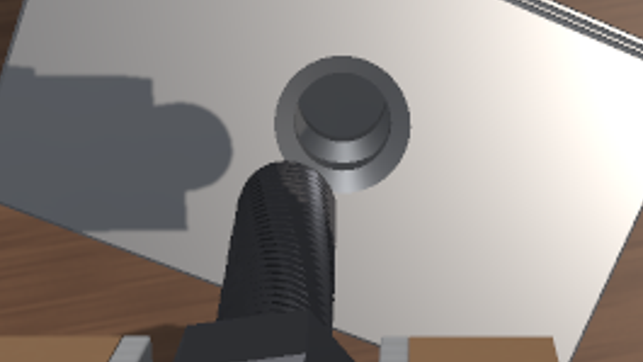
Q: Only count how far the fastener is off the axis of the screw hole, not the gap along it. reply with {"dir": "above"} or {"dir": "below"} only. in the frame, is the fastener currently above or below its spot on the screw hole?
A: {"dir": "below"}
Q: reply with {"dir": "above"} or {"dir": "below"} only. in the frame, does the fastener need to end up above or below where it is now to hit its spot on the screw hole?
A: {"dir": "above"}
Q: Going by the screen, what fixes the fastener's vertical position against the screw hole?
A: Bring it higher
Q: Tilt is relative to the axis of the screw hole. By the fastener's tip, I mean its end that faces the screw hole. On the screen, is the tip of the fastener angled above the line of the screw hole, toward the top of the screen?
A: Yes
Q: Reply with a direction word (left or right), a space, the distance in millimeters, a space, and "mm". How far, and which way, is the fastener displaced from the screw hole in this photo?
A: left 5 mm
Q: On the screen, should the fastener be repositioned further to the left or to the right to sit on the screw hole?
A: It should be repositioned further to the right.
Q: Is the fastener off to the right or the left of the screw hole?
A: It's off to the left.
